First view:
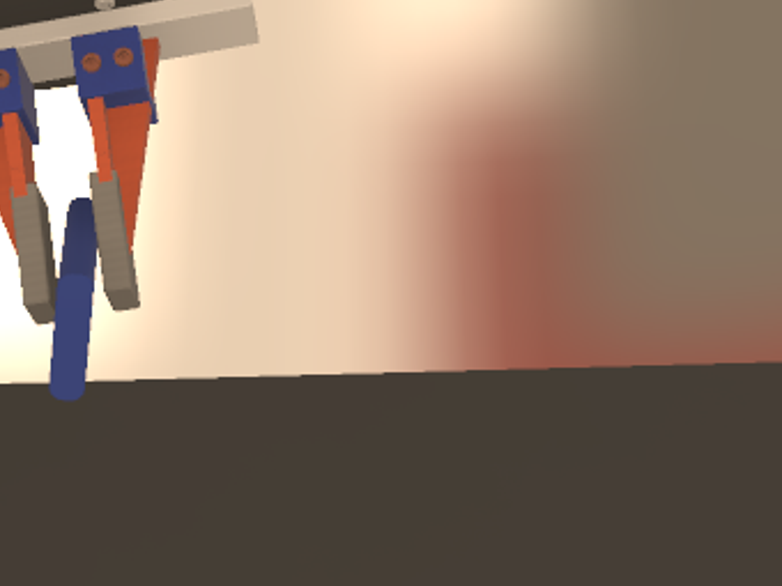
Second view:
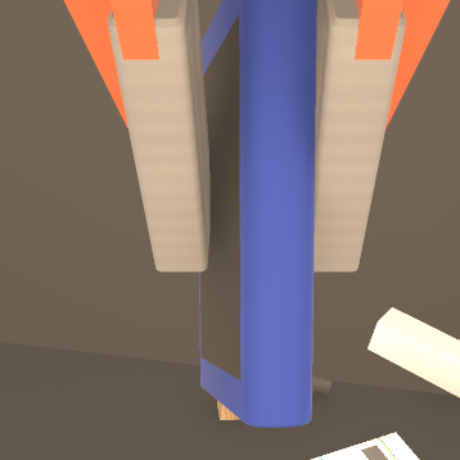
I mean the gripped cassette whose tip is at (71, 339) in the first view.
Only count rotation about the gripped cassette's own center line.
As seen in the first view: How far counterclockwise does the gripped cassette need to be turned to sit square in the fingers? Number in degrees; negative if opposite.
16
